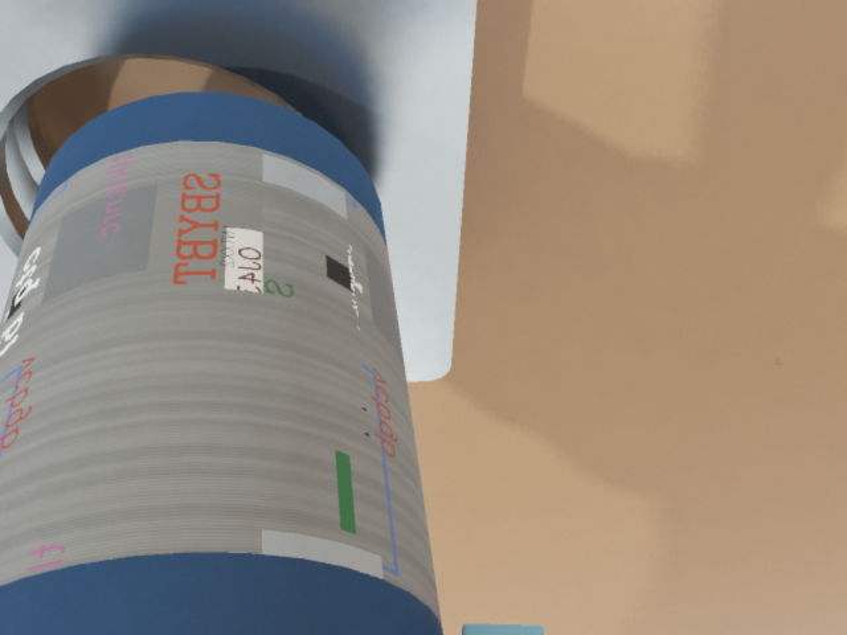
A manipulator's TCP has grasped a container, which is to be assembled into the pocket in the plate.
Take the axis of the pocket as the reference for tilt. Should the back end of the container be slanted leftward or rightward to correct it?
It should be slanted leftward.

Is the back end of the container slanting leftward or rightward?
It slants rightward.

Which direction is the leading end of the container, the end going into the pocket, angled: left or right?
left

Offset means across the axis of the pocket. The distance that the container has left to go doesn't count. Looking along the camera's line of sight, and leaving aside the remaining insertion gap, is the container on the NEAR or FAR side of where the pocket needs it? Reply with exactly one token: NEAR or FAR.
NEAR

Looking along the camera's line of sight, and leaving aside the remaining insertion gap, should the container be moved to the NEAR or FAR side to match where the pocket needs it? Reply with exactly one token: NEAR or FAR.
FAR

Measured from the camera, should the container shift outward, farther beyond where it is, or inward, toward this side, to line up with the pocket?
Outward

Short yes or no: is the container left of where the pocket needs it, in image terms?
No
